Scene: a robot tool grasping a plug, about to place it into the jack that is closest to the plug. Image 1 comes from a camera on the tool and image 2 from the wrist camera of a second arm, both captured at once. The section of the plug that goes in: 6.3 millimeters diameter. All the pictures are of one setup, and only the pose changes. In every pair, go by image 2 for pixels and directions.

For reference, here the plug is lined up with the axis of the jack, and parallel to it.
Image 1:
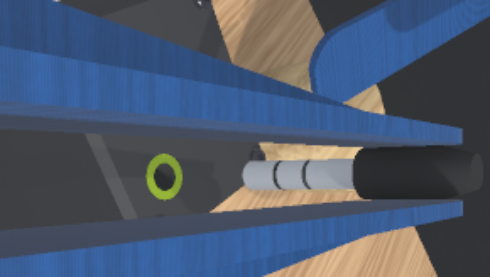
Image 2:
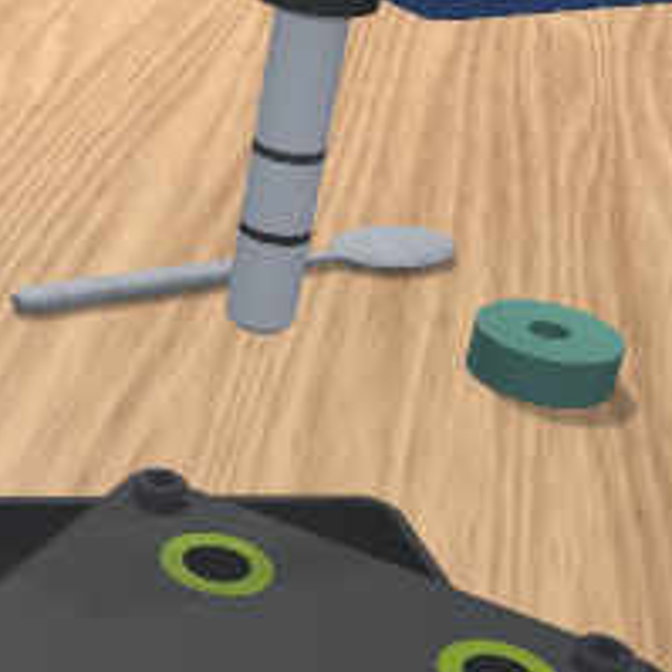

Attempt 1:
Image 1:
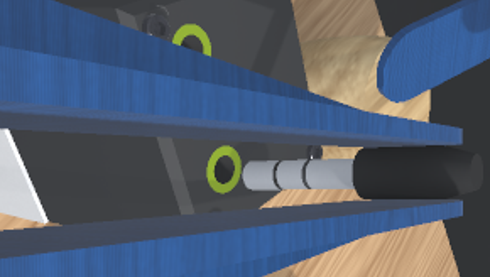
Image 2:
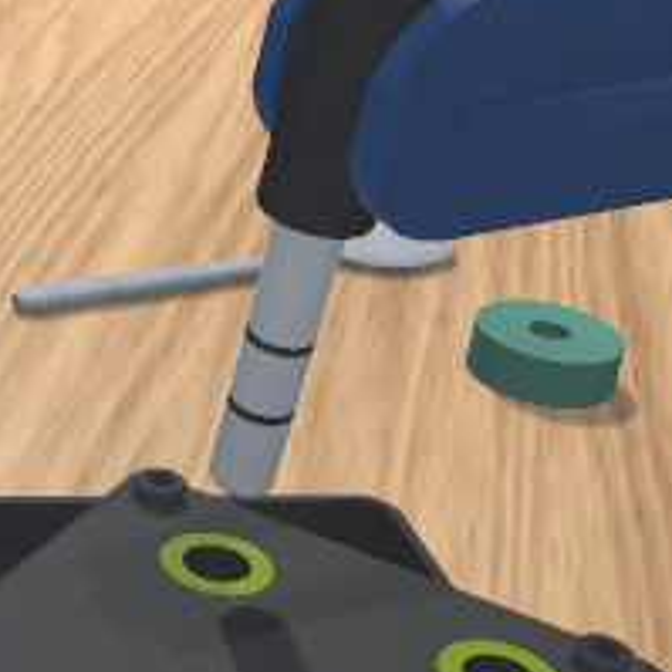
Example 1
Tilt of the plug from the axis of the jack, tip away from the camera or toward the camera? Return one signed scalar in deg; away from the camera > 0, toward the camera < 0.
7
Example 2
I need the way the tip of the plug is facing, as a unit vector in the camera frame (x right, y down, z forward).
[-0.14, 0.83, 0.54]

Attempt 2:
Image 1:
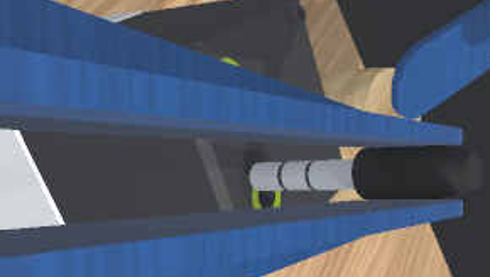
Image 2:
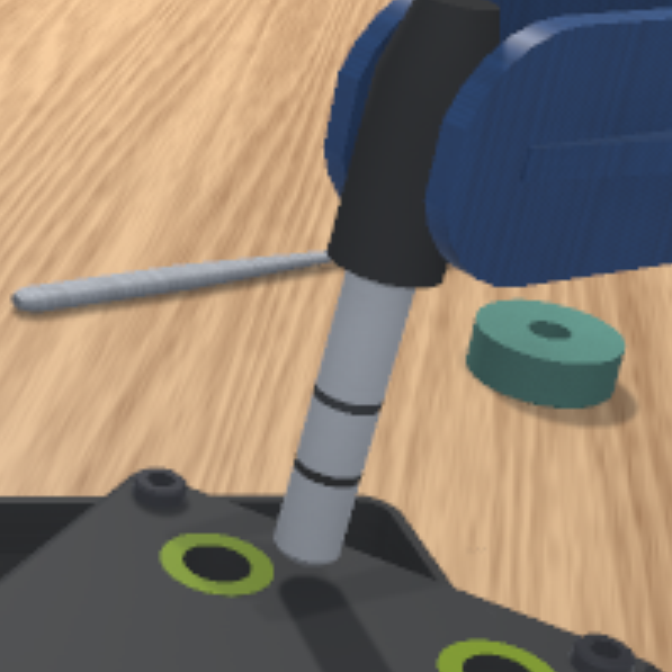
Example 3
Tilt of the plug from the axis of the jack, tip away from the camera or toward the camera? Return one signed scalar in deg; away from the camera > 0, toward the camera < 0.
-3
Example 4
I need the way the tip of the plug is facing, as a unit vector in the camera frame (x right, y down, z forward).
[-0.17, 0.90, 0.39]

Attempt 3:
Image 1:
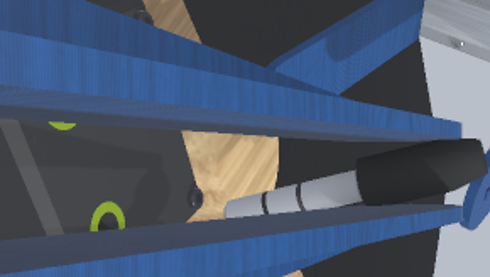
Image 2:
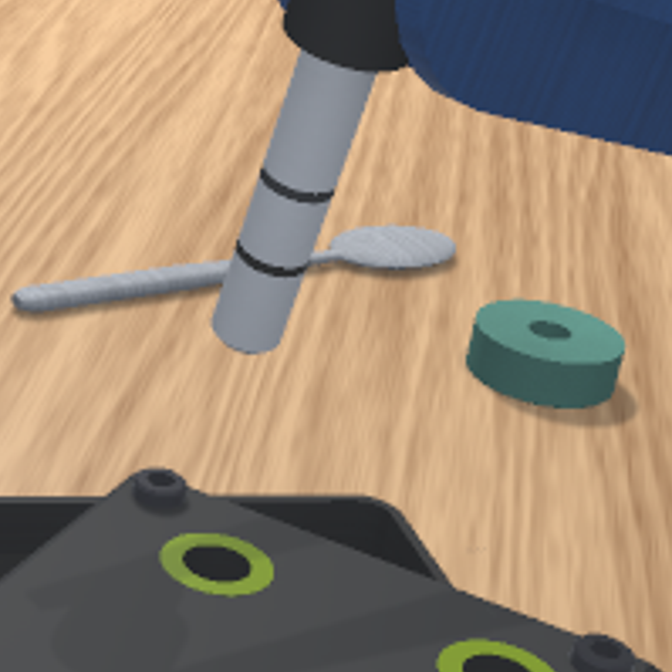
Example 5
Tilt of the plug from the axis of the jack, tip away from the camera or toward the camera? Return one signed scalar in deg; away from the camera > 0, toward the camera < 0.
9
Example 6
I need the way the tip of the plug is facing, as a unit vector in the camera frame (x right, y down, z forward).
[-0.19, 0.79, 0.58]

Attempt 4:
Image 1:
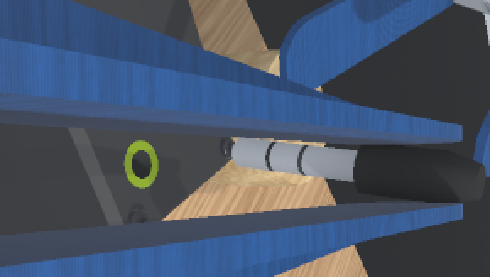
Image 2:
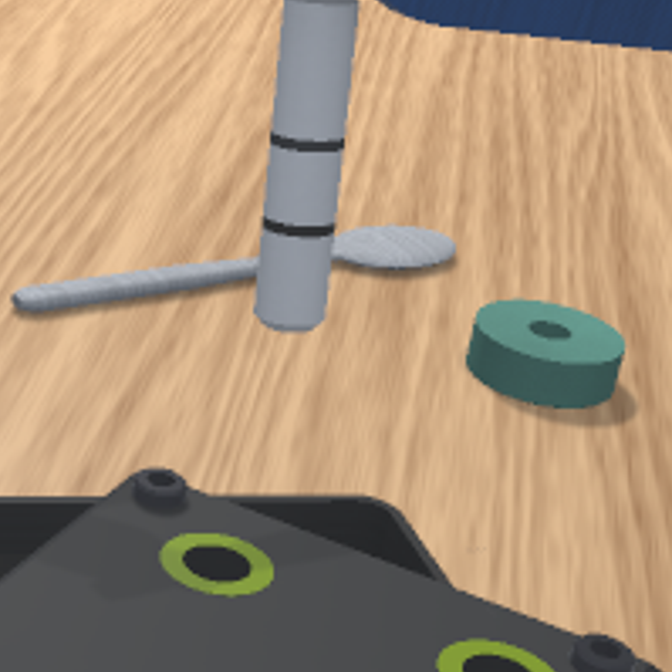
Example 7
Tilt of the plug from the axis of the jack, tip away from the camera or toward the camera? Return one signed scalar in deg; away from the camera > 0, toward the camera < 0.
-7
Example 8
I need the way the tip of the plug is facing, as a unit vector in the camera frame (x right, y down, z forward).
[-0.04, 0.95, 0.32]
